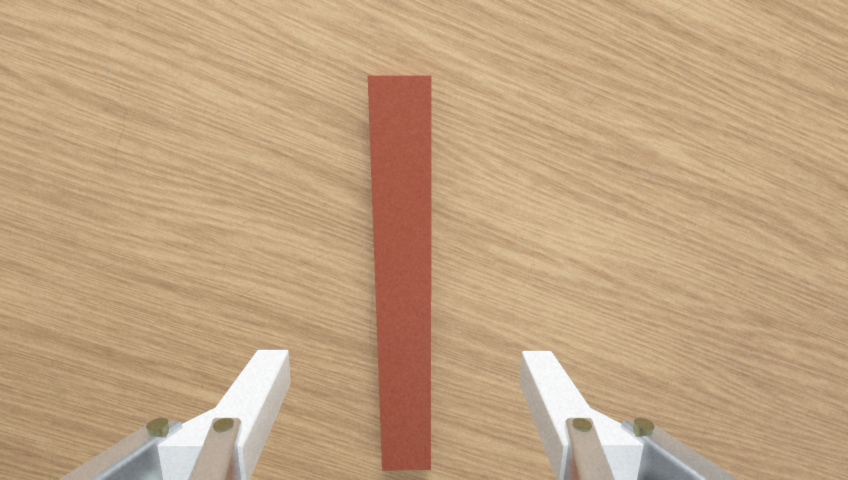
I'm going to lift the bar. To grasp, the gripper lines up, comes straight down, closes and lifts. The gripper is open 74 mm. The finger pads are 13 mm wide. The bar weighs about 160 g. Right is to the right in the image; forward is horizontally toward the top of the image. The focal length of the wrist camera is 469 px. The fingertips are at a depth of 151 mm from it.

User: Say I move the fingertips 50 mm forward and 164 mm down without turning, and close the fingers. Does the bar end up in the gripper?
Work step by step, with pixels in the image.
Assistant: Open fingertips: (347, 152) and (466, 154)
Their height above the table: 3 mm
Way in: clear.
The fingers overlap it by 15 mm from their tips.
Width at the pads: 35 mm
Once gripped, the pads press on it head-on.
Weight: about 160 g
Center of mass: (403, 293), 92 mm horizontally from the middle of where it's gripped
The pads can hold that.
Answer: Yes.
